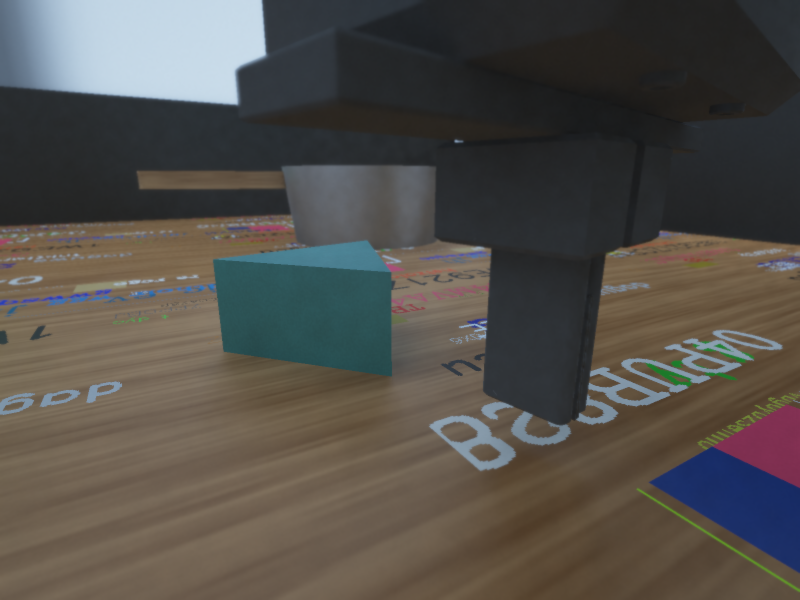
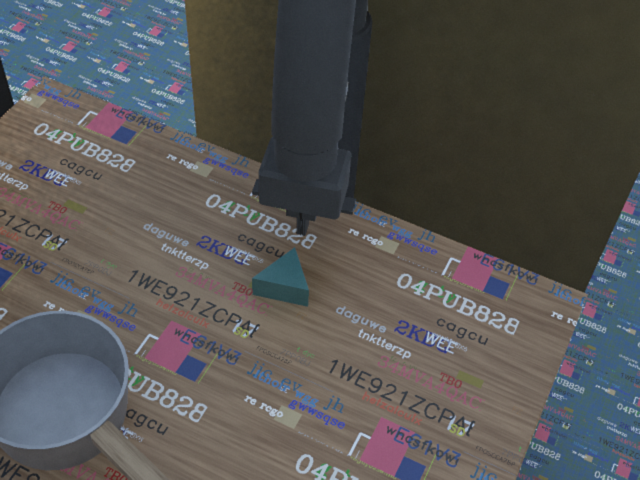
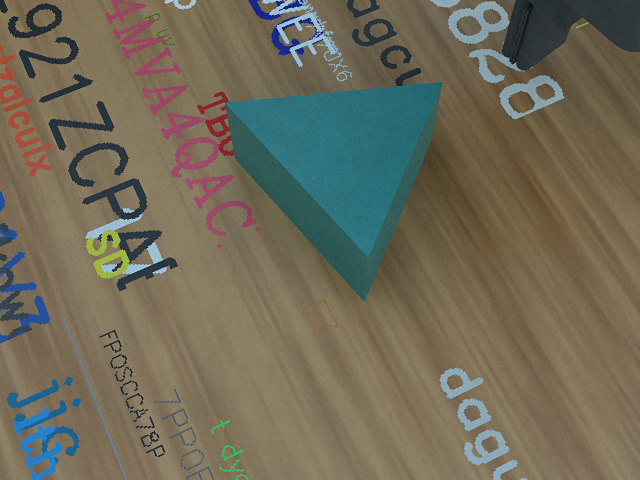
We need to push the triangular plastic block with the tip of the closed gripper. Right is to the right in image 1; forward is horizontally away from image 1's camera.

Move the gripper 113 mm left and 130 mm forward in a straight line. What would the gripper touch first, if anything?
The triangular plastic block
